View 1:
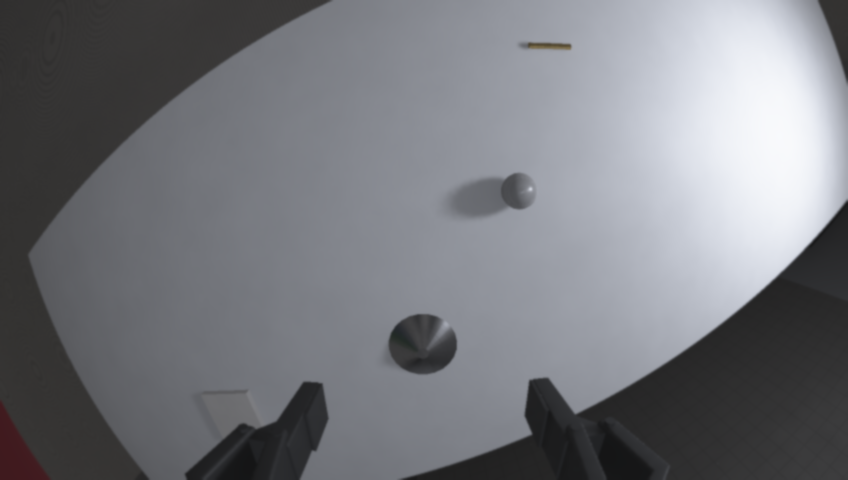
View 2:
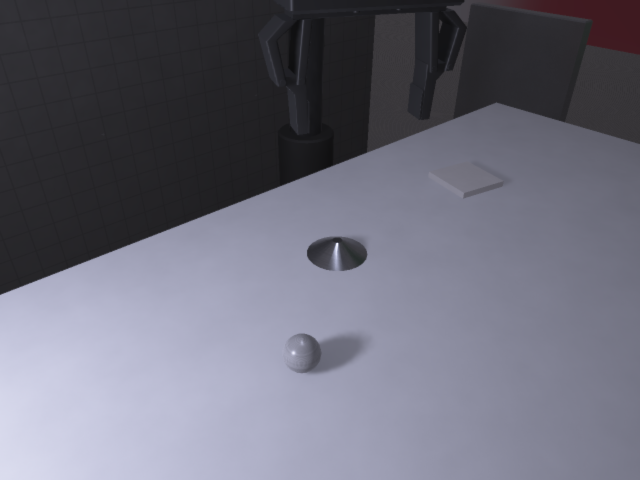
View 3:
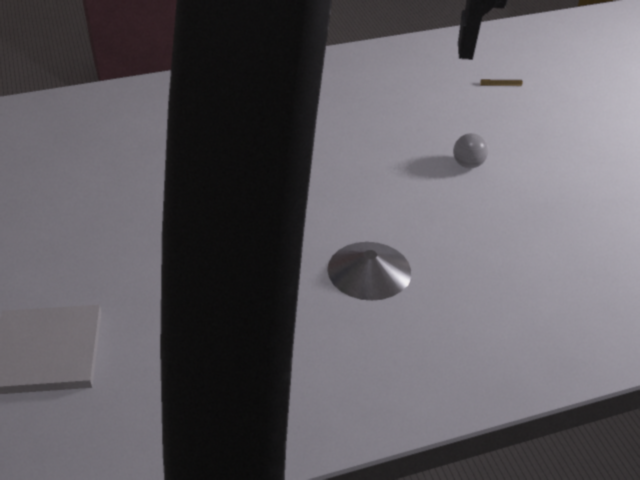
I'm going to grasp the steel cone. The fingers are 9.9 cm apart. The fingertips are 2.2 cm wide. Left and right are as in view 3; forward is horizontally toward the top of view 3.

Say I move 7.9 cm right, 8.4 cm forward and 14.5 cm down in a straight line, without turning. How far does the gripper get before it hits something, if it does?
All the way
